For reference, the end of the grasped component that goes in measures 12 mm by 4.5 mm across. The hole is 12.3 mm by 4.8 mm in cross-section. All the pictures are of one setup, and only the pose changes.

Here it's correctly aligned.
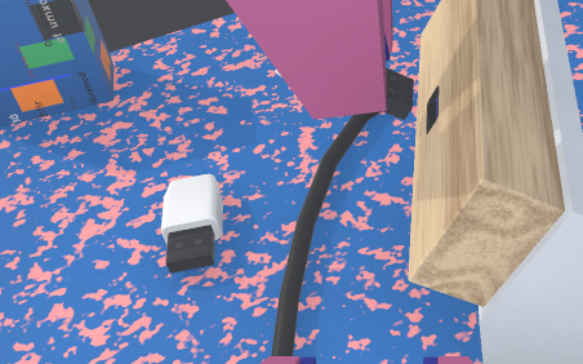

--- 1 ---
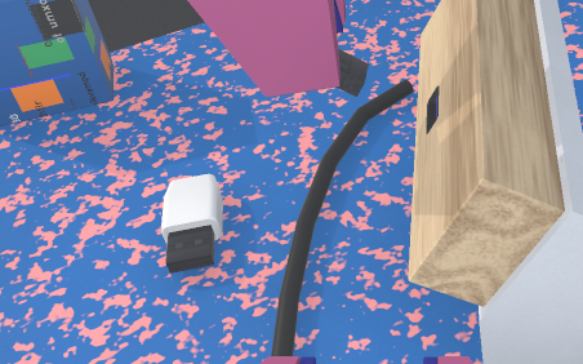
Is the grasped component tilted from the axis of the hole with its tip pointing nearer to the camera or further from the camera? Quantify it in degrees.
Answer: 4.7 deg nearer
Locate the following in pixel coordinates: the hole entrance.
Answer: (432, 109)
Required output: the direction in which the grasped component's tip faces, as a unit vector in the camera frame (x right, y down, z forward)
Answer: [0.88, 0.42, 0.24]

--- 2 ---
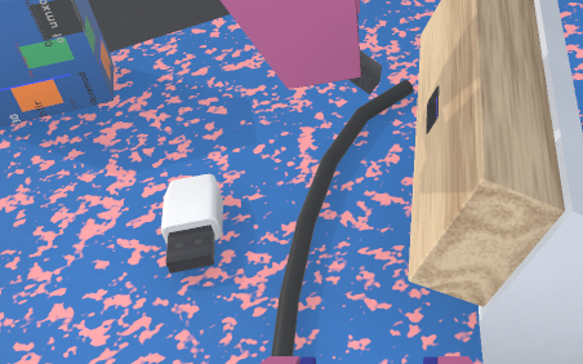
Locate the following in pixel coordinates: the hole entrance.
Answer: (432, 109)
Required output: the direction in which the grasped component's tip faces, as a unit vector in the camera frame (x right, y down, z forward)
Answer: [0.78, 0.55, 0.29]

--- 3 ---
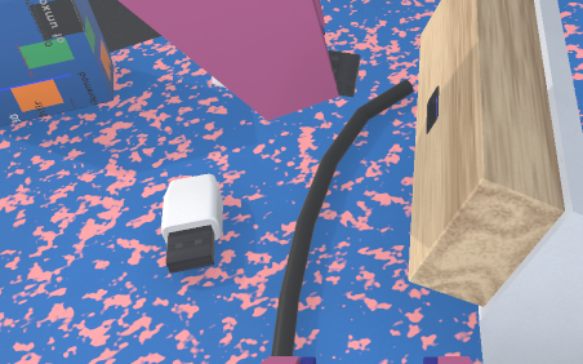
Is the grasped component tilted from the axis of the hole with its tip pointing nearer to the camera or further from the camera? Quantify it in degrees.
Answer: 12.6 deg nearer
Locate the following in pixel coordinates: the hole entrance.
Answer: (432, 109)
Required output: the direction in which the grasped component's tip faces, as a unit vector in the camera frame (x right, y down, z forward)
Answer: [0.99, 0.13, 0.08]

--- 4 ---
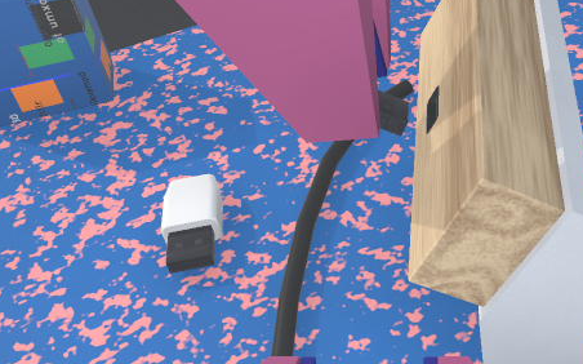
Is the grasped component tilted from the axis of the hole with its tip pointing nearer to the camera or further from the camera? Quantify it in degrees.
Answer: 5.7 deg nearer
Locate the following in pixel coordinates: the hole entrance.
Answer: (432, 109)
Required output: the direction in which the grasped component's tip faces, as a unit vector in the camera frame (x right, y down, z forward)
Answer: [0.91, 0.36, 0.22]

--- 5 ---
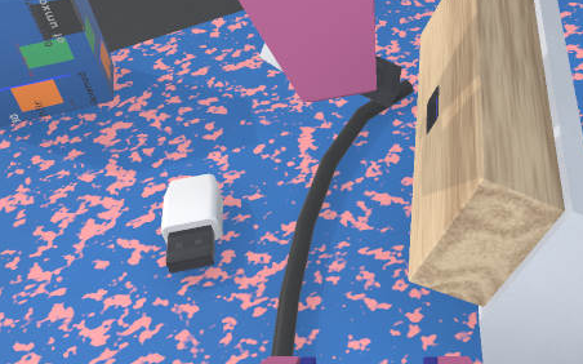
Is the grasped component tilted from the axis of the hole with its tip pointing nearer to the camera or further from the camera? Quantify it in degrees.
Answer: 2.4 deg nearer
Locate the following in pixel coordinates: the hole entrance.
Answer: (432, 109)
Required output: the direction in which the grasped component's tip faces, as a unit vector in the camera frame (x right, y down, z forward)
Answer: [0.89, 0.37, 0.27]

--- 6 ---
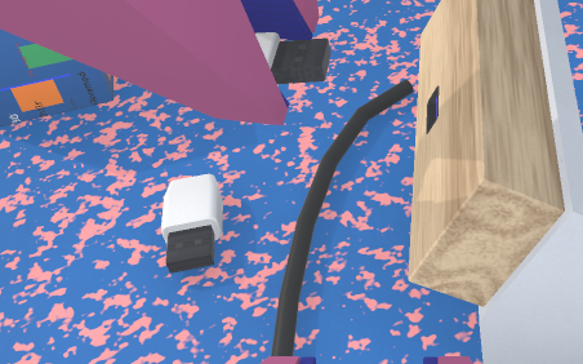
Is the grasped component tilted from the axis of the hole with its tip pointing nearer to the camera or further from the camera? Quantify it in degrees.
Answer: 20.8 deg nearer
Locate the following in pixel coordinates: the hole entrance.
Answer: (432, 109)
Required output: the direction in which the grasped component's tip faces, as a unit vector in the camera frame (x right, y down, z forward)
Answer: [1.00, -0.06, -0.06]

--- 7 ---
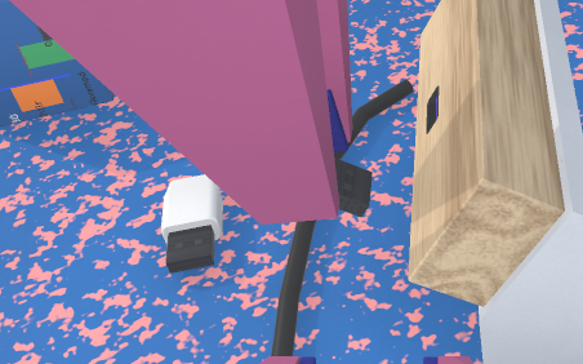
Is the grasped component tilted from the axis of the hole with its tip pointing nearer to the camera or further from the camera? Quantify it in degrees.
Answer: 0.0 deg
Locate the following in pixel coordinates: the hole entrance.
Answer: (432, 109)
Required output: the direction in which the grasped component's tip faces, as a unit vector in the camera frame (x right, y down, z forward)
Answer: [0.88, 0.35, 0.31]
